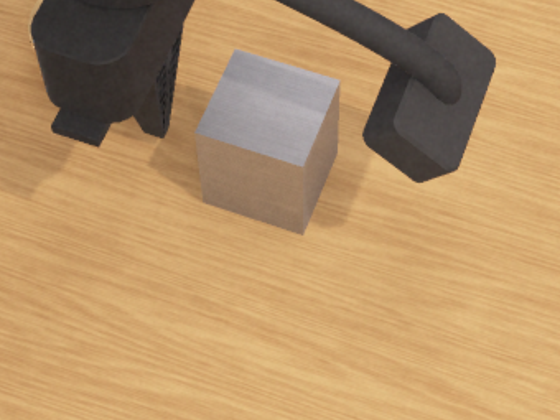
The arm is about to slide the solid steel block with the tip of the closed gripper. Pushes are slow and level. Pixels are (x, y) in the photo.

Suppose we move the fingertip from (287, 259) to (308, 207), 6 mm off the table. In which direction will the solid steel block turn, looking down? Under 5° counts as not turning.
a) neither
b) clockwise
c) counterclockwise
c

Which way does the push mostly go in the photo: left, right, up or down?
up
